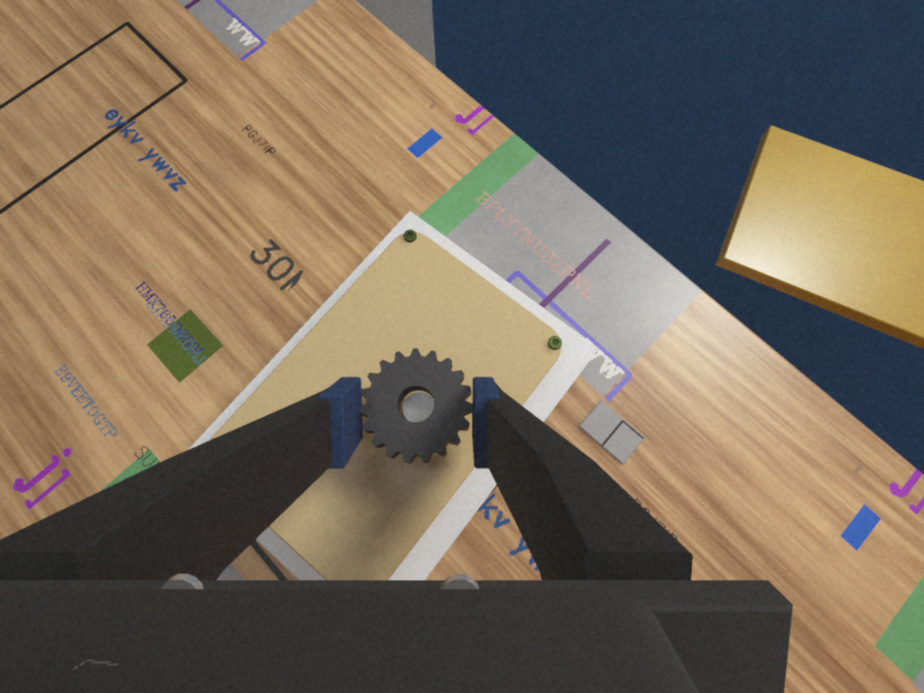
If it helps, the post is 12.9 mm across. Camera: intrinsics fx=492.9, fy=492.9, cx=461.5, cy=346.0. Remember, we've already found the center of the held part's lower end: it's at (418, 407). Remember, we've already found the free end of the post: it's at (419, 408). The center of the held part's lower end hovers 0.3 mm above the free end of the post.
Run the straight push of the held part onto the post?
Yes. It's lined up and straight, so slide it straight on.
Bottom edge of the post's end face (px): (418, 424)
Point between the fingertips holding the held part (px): (417, 408)
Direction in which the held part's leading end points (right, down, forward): [0.00, 0.27, 0.96]
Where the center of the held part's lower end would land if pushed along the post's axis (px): (418, 408)
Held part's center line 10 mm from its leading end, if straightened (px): (415, 404)
